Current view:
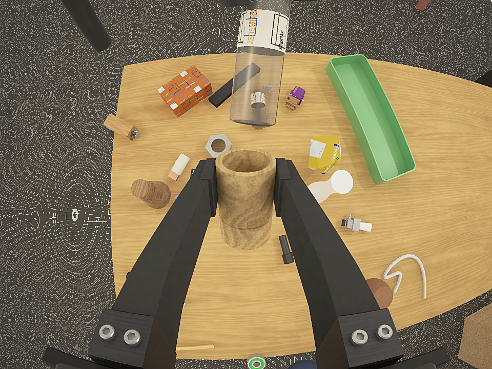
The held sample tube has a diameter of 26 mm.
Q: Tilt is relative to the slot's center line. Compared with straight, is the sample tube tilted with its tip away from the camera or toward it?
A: It's tilted with its tip toward the camera.
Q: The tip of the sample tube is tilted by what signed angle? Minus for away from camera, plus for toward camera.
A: +12°
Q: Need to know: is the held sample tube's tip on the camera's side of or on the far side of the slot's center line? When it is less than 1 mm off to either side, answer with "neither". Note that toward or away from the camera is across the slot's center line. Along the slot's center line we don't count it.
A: Far side
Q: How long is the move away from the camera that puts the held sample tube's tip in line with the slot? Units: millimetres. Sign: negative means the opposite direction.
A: -2.4
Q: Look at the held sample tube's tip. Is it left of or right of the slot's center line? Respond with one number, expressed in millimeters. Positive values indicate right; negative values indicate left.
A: 3.5
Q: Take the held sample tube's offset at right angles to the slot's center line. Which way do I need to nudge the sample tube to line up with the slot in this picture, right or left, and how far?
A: Left, 3.5 mm
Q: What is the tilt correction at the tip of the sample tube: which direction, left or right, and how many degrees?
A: Right, 6°
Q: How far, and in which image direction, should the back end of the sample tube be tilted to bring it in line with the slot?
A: 6° to the left
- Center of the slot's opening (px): (245, 160)
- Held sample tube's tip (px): (252, 122)
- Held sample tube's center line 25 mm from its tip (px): (257, 78)
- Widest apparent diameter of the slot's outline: 48 px
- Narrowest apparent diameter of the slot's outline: 22 px
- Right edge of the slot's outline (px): (269, 160)
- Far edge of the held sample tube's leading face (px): (251, 120)
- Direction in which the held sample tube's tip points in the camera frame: [-0.11, 0.93, 0.35]
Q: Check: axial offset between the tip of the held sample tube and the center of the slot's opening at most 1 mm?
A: No
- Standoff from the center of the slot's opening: 22.4 mm
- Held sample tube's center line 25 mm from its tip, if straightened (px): (252, 78)
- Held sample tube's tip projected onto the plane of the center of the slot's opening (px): (251, 158)
